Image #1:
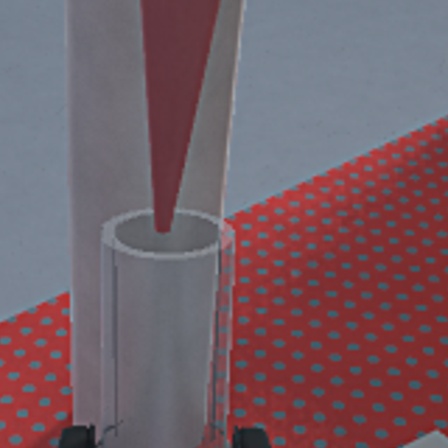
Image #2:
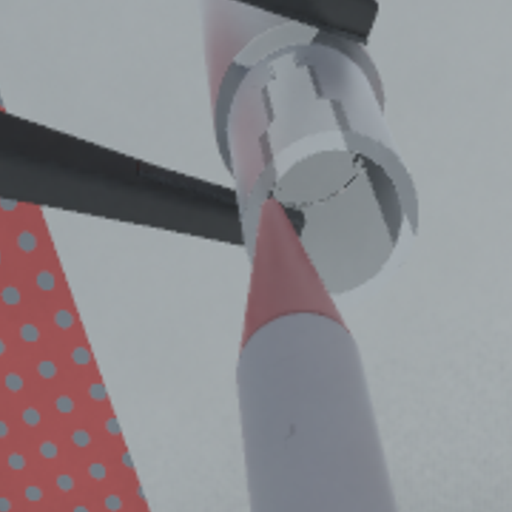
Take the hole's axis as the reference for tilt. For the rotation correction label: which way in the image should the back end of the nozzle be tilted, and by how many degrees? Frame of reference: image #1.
Left, 3°

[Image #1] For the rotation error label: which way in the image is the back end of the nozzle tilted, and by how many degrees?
Right, 3°

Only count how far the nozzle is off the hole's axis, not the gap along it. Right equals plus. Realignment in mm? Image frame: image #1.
0.7 mm

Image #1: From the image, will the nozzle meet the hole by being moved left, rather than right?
No

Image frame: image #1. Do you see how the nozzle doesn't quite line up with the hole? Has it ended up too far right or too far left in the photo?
It's ended up too far left.

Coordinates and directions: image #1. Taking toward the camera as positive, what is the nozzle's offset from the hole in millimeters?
7.7 mm

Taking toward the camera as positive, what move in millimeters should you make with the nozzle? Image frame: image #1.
-7.7 mm
